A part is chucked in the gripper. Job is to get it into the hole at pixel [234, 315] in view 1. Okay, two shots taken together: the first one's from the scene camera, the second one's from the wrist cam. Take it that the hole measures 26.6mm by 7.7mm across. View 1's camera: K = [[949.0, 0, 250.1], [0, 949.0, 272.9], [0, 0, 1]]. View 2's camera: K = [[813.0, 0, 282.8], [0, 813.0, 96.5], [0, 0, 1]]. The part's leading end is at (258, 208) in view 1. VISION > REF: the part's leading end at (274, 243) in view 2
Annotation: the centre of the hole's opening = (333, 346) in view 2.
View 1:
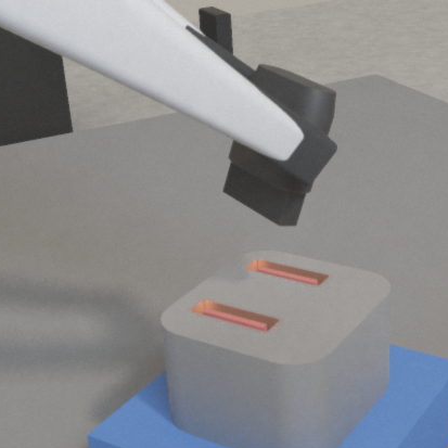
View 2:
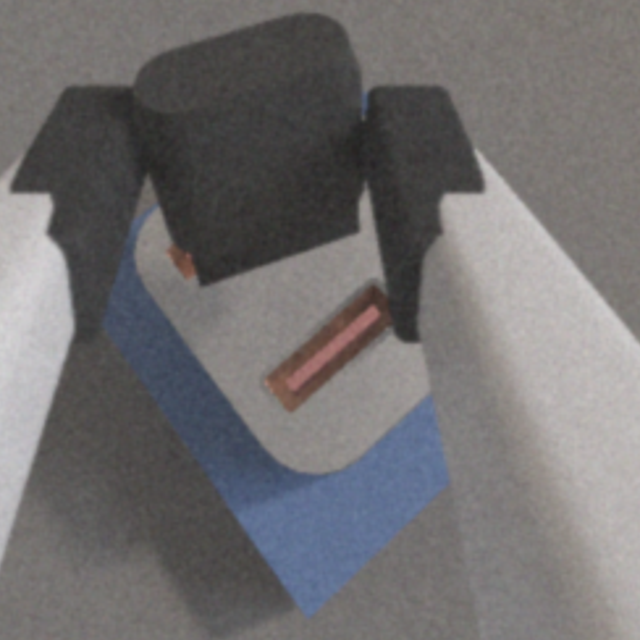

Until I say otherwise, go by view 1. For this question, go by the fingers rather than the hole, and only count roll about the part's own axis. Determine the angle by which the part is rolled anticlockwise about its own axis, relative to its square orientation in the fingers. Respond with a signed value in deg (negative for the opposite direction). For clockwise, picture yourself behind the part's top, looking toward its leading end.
19
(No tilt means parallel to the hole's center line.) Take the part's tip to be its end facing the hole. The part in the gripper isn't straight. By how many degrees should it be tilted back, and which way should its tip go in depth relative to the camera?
7°, tip away from the camera
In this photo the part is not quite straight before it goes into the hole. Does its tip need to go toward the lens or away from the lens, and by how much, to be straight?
Away from the lens, 7°
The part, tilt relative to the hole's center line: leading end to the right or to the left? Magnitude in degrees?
Left, 19 deg
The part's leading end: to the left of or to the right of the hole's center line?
Right
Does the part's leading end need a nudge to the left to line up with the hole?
Yes
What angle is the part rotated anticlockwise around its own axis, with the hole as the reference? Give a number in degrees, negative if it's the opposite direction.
-18
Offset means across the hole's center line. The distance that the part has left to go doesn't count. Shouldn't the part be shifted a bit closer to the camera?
Yes
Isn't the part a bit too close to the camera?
No
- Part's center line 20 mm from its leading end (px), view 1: (278, 142)
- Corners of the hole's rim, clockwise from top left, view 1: (188, 311), (203, 299), (280, 319), (266, 332)
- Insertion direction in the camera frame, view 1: [0.05, 0.89, 0.46]
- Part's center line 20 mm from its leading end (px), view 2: (260, 158)
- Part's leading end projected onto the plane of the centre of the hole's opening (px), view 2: (289, 282)
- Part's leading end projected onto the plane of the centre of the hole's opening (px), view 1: (262, 295)
